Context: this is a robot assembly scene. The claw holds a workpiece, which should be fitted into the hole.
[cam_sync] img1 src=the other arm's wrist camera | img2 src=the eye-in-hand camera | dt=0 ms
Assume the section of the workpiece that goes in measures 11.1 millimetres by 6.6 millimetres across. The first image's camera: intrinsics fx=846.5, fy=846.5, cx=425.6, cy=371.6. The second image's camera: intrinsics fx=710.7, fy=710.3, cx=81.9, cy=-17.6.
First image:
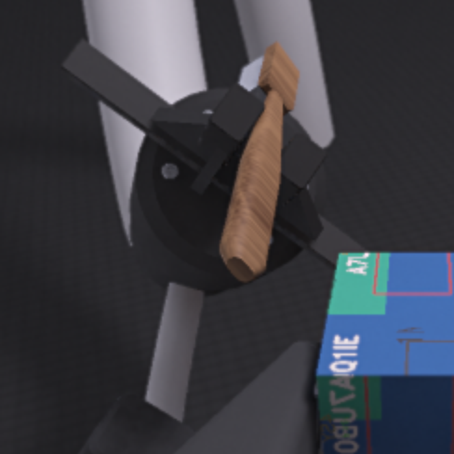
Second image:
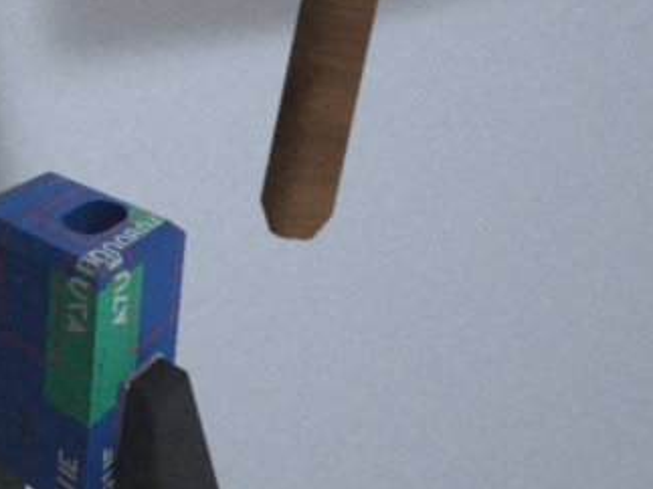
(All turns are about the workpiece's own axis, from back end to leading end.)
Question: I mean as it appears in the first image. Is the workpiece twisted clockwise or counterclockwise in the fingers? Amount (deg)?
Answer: 21° clockwise

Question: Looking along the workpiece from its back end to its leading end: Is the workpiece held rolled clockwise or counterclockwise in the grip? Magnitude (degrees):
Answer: 21° counterclockwise
